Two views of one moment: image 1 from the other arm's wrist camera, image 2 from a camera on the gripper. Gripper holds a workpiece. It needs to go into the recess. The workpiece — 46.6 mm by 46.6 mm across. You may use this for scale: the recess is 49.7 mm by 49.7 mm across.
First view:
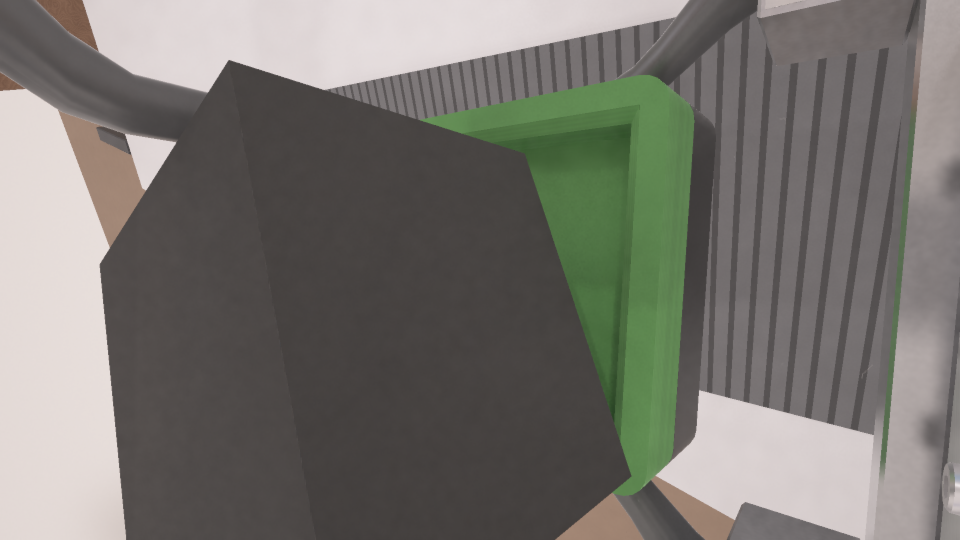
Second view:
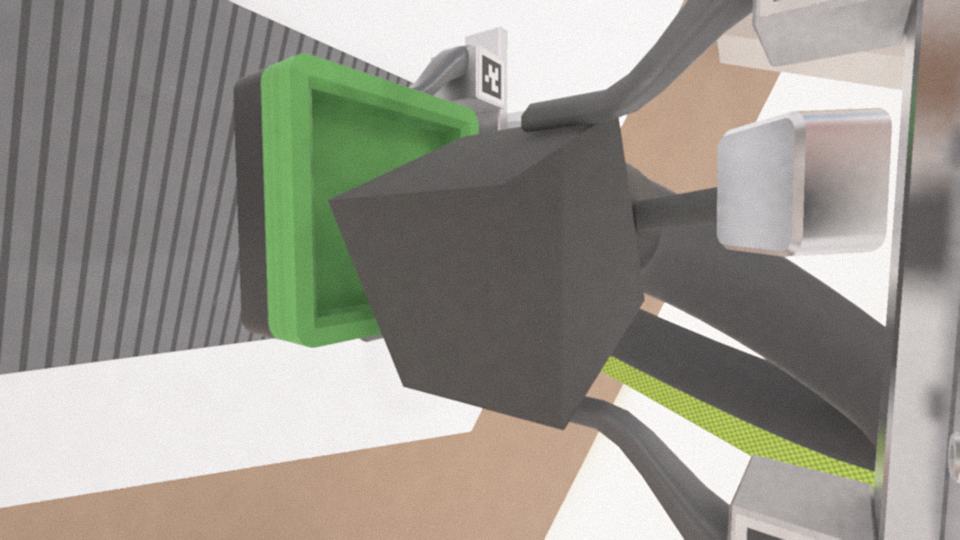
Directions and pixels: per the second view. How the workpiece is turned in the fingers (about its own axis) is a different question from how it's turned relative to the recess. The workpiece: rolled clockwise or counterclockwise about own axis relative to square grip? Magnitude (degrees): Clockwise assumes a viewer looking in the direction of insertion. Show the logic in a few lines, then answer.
Across its leading end, its midline runs from (405, 163) to (460, 332)
Square in the fingers, that would run from (434, 159) to (436, 346)
So it's rolled about 24° counterclockwise
Final answer: counterclockwise, 24 degrees

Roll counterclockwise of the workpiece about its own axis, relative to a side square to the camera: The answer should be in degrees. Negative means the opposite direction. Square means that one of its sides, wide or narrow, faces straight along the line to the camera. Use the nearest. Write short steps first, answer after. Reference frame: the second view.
Across its leading end, its midline runs from (405, 163) to (460, 332)
Square to the camera, that would run from (437, 160) to (433, 346)
So it's rolled about 27° counterclockwise
Final answer: 27

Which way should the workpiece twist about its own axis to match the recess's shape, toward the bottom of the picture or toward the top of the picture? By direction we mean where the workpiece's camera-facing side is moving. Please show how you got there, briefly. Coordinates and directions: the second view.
Across its leading end, its midline runs from (405, 163) to (460, 332)
Matched to the recess, that would run from (434, 159) to (436, 346)
So it's rolled about 24° toward the bottom of the picture
Final answer: up

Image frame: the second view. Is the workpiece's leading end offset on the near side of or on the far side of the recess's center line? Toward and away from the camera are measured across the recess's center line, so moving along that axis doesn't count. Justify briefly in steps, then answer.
The second view: leading end at (435, 254), recess at (404, 209)
The first view: leading end at (458, 345), recess at (488, 276)
Let g be the gap along the axis, d the offset away from the second view's camera, and s the offset downward in the second view
s ≈ 11.3 mm
In the second view it looks 6.9 mm out along the axis: 0.69 g + 0.72 d - 0.05 s = 6.9
In the first view it looks 5.4 mm out along the axis: 0.63 g - 0.77 d + 0.07 s = 5.4
Solving: g = 9.2 mm, d = 1.5 mm
Final answer: far side
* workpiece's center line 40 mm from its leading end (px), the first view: (196, 393)
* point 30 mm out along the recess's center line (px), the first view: (348, 280)
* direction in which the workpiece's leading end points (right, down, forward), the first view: [0.65, 0.00, 0.76]
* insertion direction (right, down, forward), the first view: [0.65, -0.01, 0.76]
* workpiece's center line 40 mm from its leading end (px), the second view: (583, 257)
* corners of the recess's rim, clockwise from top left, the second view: (316, 86), (465, 128), (465, 295), (322, 318)
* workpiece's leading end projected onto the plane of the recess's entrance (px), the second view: (409, 253)
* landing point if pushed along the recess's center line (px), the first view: (492, 338)
